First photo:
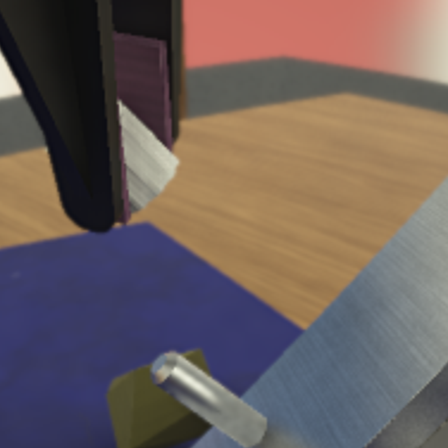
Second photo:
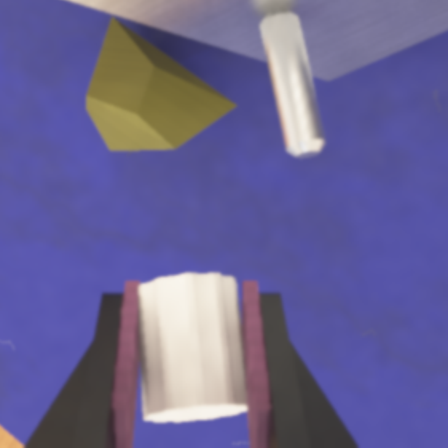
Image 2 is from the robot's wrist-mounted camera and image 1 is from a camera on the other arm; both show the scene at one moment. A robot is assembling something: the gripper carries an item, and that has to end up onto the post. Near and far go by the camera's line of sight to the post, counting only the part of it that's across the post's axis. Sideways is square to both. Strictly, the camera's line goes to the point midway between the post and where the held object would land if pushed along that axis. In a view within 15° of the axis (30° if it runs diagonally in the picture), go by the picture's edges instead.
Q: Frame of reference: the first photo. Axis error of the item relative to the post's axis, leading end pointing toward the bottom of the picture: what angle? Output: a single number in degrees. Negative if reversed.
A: 6.3
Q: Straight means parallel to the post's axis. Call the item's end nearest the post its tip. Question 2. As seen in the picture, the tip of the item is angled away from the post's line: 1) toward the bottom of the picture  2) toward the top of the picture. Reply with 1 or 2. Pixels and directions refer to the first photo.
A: 1
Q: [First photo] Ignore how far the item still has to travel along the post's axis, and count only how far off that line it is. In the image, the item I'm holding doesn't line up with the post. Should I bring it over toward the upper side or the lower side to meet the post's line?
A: lower
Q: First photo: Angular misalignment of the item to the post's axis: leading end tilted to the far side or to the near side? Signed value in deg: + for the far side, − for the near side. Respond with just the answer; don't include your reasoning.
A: 2.2
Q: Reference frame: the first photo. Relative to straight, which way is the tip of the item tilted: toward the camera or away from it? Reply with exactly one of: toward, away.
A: away
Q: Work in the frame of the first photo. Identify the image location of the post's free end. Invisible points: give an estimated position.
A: (158, 363)
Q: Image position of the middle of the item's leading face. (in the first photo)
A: (146, 187)
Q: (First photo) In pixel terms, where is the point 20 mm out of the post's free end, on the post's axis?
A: (68, 298)
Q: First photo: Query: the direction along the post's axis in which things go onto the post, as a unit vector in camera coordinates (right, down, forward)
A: [0.76, 0.54, 0.37]
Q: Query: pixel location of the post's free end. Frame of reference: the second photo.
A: (308, 154)
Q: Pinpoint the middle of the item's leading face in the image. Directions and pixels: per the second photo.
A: (186, 287)
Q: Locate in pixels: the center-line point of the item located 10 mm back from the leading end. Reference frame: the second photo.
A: (192, 358)
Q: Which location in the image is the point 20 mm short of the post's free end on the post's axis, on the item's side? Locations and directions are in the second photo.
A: (335, 278)
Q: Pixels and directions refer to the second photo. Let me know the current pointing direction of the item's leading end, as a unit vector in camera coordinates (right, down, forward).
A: [-0.09, -0.88, 0.47]
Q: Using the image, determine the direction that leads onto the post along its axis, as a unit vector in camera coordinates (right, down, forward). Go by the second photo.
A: [-0.16, -0.91, 0.38]
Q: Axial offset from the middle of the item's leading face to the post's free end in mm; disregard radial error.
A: 18.7 mm
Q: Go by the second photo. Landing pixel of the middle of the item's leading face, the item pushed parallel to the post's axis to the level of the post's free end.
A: (167, 163)
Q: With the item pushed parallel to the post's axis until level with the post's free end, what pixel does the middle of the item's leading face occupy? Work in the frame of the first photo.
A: (224, 250)
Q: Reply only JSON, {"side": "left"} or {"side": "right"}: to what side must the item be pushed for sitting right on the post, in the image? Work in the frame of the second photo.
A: {"side": "right"}
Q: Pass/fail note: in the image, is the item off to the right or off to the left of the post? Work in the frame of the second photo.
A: Off to the left
